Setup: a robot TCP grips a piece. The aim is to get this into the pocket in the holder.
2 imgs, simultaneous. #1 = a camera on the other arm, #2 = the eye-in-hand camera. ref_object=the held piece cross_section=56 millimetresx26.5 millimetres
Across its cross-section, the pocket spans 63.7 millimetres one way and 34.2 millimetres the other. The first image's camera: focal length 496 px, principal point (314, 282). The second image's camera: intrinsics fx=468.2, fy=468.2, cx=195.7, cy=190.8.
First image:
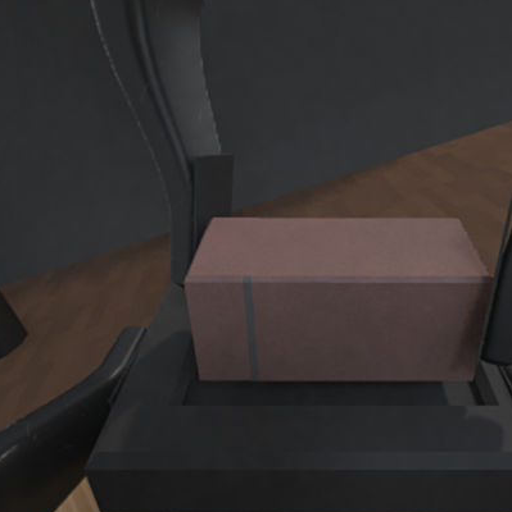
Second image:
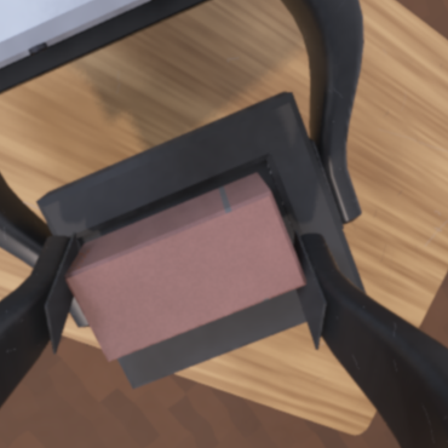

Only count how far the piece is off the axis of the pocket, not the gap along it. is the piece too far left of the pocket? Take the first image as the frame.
no
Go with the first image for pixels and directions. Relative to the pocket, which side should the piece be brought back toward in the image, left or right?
Left
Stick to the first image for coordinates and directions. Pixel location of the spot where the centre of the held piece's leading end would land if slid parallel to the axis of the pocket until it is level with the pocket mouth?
(333, 353)
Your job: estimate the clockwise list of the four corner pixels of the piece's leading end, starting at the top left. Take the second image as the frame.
(88, 244), (254, 175), (284, 248), (122, 312)
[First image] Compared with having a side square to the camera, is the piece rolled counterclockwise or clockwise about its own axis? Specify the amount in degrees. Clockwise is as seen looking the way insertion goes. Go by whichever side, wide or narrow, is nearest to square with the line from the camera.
counterclockwise, 3°
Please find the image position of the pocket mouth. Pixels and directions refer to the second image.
(191, 250)
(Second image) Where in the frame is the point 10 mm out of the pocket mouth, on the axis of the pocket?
(191, 262)
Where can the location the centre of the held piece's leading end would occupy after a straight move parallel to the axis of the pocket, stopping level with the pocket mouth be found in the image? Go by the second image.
(186, 243)
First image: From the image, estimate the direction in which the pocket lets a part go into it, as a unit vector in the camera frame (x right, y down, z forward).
[0.00, 0.85, 0.53]
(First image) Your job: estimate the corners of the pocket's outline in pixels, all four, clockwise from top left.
(209, 305), (449, 305), (487, 398), (180, 398)
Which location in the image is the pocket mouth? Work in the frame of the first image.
(331, 346)
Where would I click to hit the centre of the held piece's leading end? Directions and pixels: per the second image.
(186, 246)
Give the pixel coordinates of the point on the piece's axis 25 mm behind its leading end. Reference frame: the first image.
(337, 246)
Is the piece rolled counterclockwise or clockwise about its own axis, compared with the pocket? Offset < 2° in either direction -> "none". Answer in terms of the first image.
none
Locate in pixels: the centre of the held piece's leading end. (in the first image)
(334, 343)
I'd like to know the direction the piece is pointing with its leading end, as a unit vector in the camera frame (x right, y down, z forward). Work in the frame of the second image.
[-0.01, -0.22, 0.97]
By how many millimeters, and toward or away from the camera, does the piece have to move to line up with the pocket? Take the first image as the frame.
2.7 mm away from the camera.
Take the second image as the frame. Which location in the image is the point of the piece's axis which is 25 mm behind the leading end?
(186, 280)
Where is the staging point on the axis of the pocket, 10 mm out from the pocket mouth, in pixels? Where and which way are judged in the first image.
(332, 311)
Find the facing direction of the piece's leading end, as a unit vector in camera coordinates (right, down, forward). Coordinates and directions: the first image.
[0.00, 0.85, 0.53]
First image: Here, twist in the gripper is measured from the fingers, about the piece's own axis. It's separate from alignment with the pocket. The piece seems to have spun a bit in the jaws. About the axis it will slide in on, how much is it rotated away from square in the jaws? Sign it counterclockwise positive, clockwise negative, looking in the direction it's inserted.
23°
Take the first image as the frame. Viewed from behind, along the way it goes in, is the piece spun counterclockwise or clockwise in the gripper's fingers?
counterclockwise
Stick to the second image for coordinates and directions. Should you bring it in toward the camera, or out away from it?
Out away from it
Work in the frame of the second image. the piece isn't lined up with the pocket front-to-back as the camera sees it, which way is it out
forward, toward the camera
